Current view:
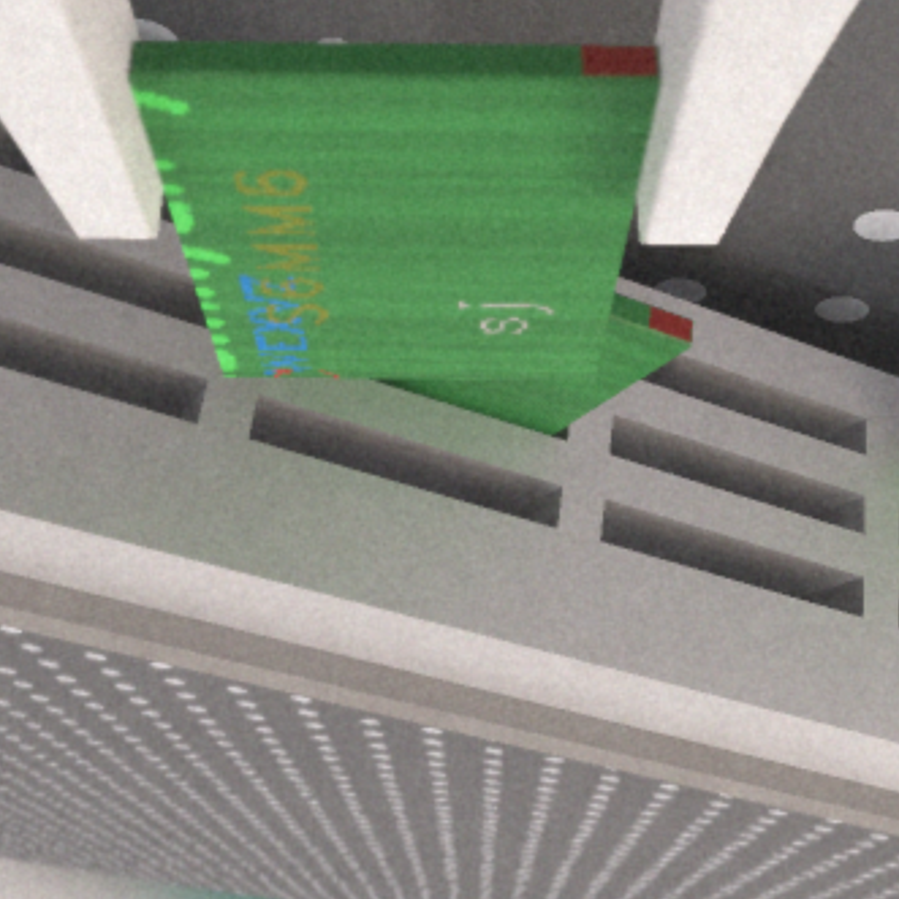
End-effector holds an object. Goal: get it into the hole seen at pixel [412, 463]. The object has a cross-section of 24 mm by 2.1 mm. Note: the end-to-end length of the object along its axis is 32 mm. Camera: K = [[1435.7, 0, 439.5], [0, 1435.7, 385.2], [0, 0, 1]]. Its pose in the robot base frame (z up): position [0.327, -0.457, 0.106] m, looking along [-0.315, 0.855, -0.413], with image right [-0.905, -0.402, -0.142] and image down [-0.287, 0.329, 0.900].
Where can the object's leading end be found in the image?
[409, 365]
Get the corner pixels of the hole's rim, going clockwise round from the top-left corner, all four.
[258, 393], [562, 485], [557, 528], [248, 438]
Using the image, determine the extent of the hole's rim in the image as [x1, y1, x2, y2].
[248, 393, 562, 528]
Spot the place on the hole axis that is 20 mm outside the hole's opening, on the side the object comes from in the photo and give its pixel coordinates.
[533, 375]
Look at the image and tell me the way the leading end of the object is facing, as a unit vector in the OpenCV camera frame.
[0.00, 0.42, 0.91]
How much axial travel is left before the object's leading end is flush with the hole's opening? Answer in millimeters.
15.3 mm
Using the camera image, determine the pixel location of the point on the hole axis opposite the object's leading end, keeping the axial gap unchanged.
[500, 398]
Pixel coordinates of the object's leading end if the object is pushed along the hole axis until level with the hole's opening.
[330, 435]
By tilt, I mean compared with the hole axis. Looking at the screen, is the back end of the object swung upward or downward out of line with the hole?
upward
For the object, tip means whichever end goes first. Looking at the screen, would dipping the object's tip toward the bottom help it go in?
No
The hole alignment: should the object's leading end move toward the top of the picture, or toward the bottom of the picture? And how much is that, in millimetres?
Down, 1.3 mm
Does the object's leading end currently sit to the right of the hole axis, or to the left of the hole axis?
Left
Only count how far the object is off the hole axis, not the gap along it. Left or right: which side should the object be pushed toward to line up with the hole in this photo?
right
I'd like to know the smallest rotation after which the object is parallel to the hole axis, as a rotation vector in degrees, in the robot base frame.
[0, 0, -24]
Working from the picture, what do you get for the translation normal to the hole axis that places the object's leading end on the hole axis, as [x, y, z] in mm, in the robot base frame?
[-6.7, 0.0, 0.3]
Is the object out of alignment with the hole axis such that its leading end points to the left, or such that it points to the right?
Right
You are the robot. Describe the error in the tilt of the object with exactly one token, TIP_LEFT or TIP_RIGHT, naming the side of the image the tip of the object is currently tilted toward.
TIP_RIGHT
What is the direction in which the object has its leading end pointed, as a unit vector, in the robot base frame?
[-0.41, 0.91, 0.00]
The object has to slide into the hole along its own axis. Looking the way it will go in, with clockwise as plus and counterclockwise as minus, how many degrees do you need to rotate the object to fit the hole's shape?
+7°
